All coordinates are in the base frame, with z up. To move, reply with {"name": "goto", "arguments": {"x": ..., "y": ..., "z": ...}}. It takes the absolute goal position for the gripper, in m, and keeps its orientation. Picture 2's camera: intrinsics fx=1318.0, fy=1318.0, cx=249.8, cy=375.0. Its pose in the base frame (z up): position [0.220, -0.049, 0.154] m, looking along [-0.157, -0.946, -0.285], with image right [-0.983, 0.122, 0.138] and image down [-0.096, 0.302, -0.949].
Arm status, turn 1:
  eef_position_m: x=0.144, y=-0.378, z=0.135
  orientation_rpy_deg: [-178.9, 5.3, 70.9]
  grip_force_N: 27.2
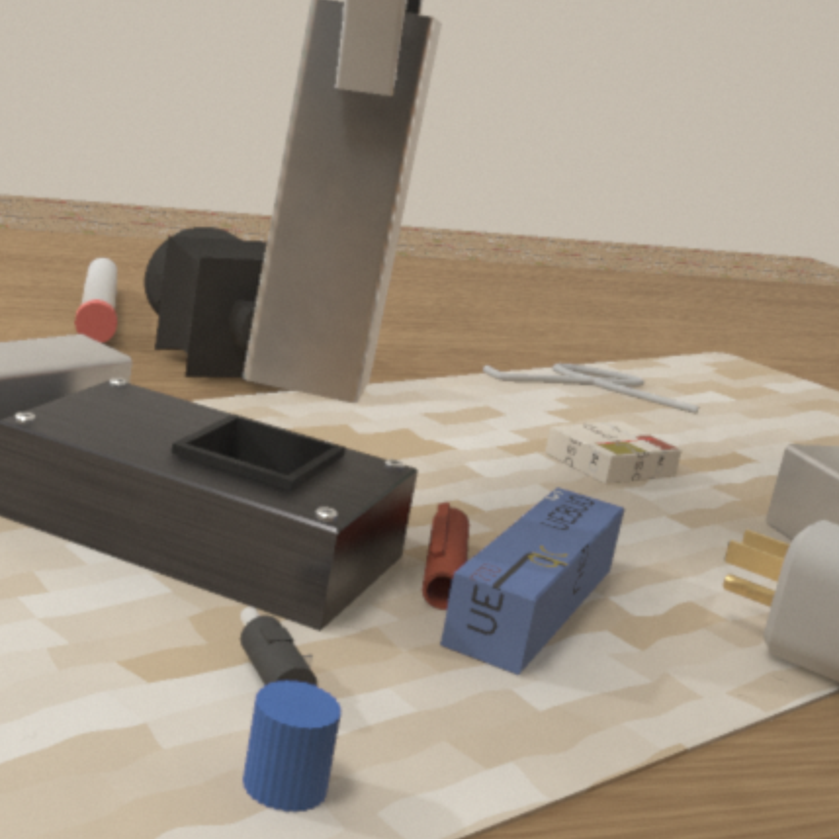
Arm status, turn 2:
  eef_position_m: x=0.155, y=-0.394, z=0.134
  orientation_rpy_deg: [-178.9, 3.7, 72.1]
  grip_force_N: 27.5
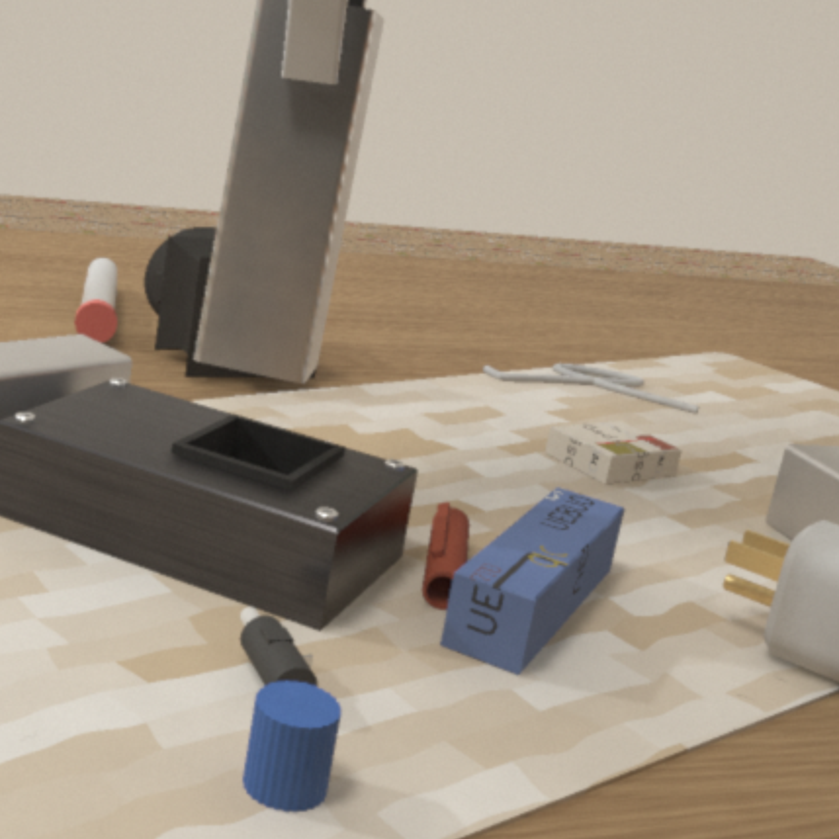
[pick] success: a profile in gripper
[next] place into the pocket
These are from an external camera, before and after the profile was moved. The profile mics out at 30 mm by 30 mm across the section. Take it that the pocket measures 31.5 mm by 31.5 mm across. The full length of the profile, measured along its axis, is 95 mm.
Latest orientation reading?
[-178.9, 3.7, 72.1]

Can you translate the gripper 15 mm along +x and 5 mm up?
{"name": "goto", "arguments": {"x": 0.170, "y": -0.394, "z": 0.139}}

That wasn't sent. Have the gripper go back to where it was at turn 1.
{"name": "goto", "arguments": {"x": 0.144, "y": -0.378, "z": 0.135}}
